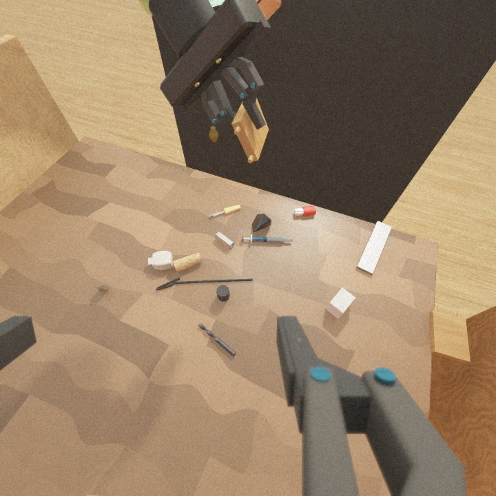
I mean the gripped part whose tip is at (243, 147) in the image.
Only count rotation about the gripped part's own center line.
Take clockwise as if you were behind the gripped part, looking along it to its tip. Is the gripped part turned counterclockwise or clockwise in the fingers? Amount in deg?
19° counterclockwise

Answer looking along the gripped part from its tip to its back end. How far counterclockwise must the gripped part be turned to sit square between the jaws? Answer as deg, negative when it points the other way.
19

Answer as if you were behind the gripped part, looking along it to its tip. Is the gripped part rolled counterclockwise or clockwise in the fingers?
counterclockwise
